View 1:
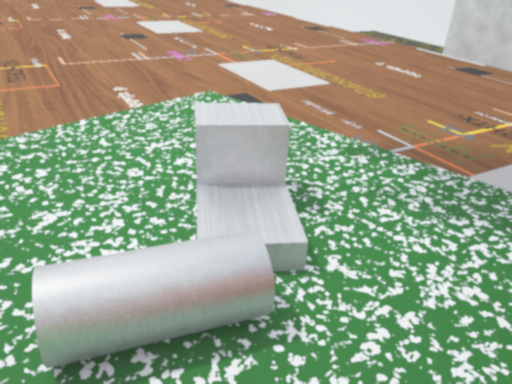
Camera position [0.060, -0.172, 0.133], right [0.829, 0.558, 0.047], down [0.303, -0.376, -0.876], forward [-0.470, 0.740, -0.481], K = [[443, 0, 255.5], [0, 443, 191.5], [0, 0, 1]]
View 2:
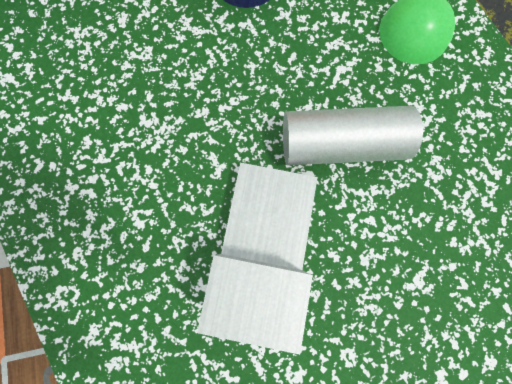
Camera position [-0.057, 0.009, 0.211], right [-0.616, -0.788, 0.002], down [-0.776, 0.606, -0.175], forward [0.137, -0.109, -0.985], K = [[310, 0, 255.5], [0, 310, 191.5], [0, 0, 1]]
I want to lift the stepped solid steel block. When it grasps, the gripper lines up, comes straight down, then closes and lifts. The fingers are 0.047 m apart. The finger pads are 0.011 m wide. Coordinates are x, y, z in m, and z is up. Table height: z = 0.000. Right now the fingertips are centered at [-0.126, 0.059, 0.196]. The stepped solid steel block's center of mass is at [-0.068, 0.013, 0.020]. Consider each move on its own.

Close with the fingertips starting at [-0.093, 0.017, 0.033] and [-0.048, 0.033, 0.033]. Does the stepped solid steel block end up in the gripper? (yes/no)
no

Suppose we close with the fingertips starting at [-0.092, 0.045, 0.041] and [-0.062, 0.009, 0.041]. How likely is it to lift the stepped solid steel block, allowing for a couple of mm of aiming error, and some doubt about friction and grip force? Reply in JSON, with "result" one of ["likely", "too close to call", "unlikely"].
{"result": "too close to call"}

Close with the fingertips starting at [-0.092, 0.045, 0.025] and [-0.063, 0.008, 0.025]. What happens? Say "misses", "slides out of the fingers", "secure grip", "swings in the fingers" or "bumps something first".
secure grip

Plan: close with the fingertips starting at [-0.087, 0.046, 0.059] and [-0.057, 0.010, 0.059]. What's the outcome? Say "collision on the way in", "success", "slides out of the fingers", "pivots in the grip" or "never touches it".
never touches it

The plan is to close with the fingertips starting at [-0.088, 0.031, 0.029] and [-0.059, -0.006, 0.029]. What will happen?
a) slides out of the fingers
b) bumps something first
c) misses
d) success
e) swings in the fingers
b
